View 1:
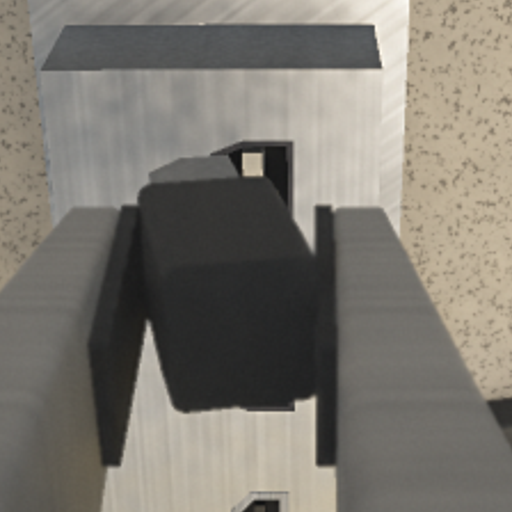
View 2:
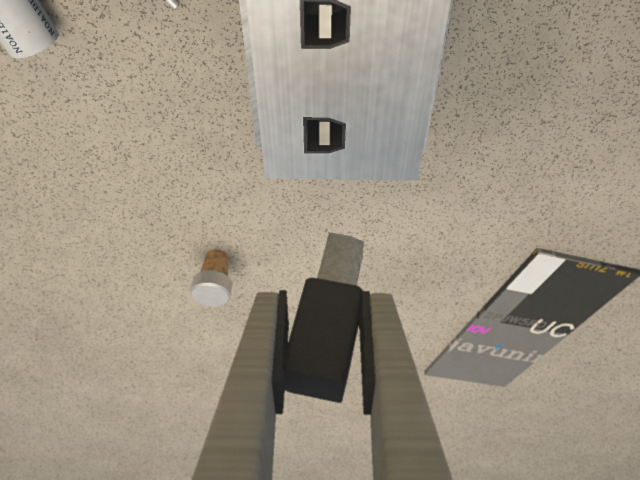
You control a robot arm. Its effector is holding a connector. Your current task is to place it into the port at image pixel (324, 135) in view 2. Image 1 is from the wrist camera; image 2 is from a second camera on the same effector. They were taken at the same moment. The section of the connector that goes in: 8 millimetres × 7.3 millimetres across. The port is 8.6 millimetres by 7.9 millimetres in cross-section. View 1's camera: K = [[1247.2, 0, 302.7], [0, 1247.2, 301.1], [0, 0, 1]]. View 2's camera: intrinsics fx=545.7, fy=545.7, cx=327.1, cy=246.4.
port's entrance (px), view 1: x=252, y=182
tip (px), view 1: x=189, y=198
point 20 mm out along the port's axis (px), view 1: x=246, y=263
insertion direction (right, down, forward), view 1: [-0.01, -0.49, 0.87]
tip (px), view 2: x=346, y=245
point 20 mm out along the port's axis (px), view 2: x=323, y=199
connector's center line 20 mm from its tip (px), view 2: x=325, y=331
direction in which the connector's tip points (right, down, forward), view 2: [0.21, -0.81, 0.55]
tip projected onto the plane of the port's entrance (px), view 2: x=345, y=166
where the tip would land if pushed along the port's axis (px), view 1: x=205, y=106
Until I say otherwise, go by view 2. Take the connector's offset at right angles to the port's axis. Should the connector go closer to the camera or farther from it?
Closer
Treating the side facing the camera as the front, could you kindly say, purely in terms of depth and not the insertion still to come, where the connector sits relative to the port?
Behind it
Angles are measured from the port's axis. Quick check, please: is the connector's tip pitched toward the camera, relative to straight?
Yes
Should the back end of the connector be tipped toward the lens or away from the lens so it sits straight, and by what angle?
Toward the lens, 6°
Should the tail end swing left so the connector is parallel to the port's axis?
no
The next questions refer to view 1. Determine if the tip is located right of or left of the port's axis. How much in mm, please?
6.2 mm left
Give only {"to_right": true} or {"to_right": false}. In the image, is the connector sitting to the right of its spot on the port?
{"to_right": false}
